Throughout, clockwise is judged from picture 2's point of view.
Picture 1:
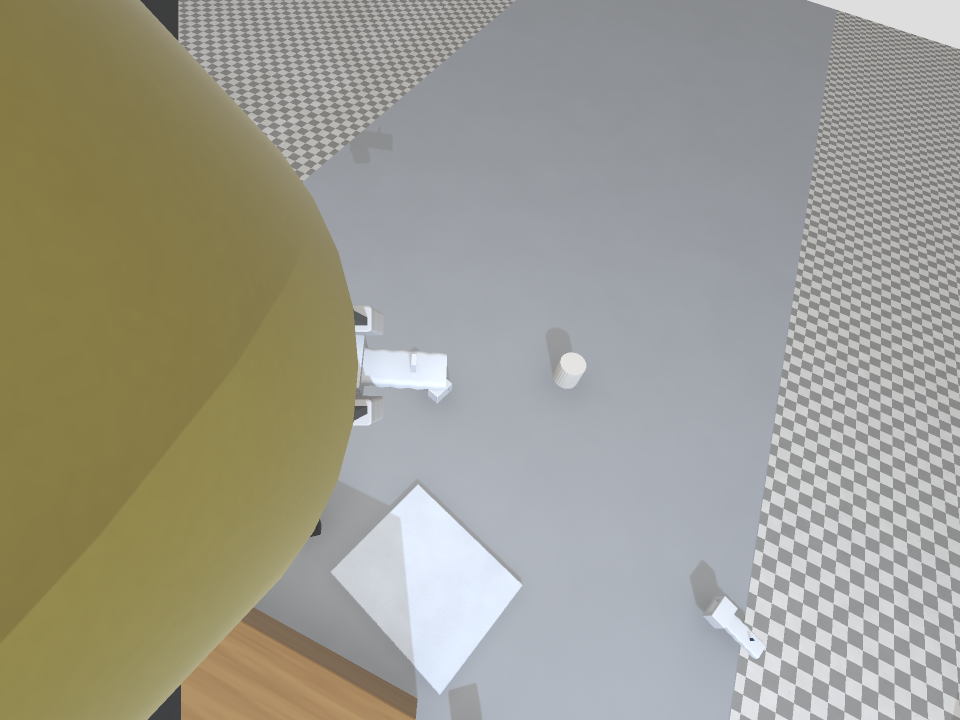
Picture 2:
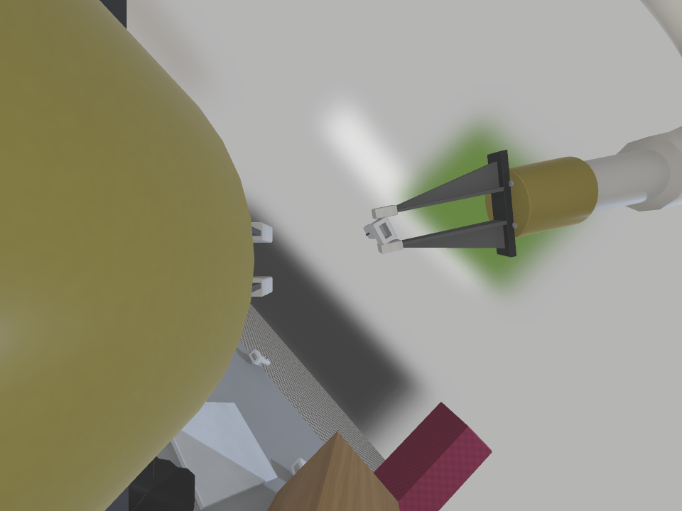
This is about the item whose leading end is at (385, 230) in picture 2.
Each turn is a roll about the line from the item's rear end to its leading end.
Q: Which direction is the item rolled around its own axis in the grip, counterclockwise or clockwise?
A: counterclockwise
